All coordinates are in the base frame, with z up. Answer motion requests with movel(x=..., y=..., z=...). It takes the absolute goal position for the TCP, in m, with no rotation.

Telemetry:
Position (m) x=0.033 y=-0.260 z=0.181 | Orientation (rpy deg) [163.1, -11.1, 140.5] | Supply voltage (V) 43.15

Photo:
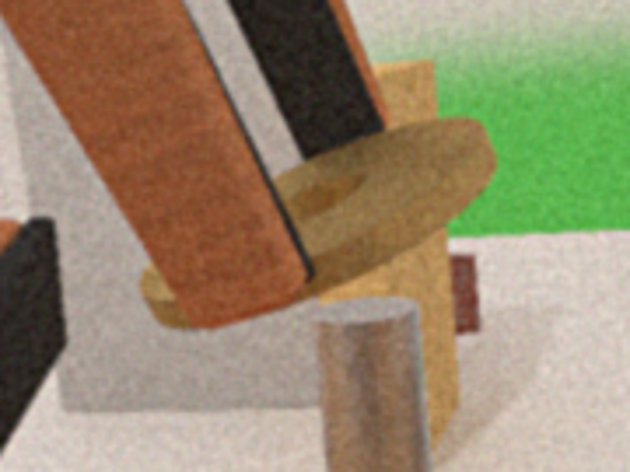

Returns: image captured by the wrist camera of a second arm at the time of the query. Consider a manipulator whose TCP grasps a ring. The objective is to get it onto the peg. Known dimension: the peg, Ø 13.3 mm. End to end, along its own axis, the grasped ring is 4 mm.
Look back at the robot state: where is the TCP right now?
x=0.033 y=-0.260 z=0.181
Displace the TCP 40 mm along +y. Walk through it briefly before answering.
Now at x=0.033 y=-0.260 z=0.181
Move by x=0.000 y=0.040 z=0.000
x: 0.033 + 0.000 = 0.033
y: -0.260 + 0.040 = -0.220
z: 0.181 + 0.000 = 0.181
=> movel(x=0.033, y=-0.220, z=0.181)
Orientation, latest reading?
[163.1, -11.1, 140.5]
